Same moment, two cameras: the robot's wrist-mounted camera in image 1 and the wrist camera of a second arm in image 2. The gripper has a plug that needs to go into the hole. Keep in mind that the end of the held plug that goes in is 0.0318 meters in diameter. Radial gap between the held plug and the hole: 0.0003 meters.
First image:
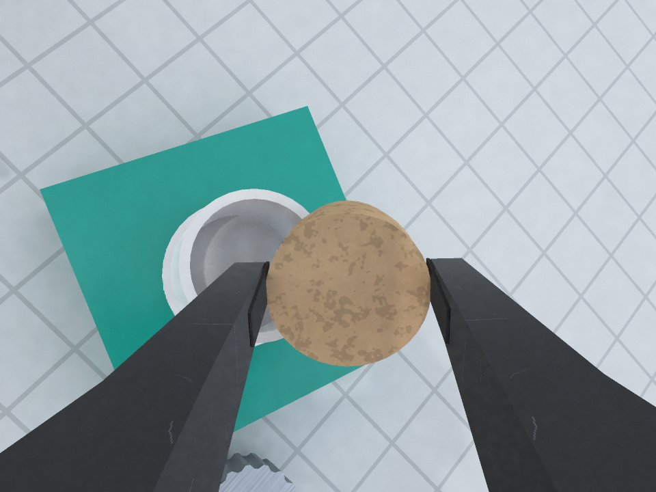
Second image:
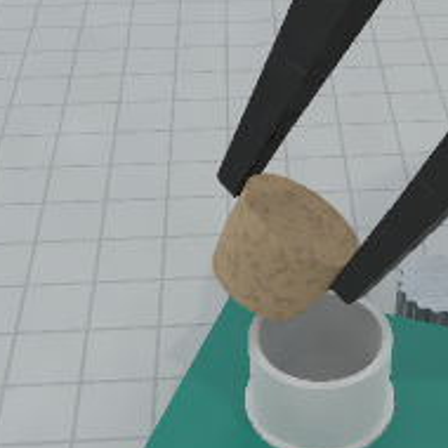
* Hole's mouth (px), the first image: [258, 264]
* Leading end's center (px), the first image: [347, 256]
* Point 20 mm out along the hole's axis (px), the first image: [279, 255]
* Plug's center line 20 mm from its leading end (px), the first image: [348, 287]
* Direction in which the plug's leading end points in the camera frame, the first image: [0.02, -0.31, 0.95]
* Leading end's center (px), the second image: [258, 282]
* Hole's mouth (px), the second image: [320, 335]
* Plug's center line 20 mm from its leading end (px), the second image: [298, 226]
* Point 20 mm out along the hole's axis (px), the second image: [321, 277]
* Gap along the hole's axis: 8 mm
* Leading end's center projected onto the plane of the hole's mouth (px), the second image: [259, 304]
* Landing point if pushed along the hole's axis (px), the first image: [336, 259]

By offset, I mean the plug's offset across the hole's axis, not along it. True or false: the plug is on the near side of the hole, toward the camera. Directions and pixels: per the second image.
False

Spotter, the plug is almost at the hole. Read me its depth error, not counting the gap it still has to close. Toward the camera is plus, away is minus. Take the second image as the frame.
-12 mm

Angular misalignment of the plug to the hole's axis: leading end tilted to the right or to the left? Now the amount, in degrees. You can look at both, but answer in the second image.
Left, 32°

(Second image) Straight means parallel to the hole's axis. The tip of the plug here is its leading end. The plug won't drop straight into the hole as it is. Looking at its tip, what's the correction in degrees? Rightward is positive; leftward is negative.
+32°

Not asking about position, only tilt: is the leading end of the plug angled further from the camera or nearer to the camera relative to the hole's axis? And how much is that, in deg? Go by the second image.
Nearer, 7°

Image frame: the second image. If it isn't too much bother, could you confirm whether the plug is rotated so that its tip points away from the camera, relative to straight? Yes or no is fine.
No

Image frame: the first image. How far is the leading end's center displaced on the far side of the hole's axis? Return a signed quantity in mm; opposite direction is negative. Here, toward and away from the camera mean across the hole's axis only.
+19

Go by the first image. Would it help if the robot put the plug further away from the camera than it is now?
No

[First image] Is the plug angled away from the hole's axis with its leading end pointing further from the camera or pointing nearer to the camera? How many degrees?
Further, 29°

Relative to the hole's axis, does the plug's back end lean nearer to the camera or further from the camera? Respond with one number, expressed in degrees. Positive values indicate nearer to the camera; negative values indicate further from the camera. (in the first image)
+29
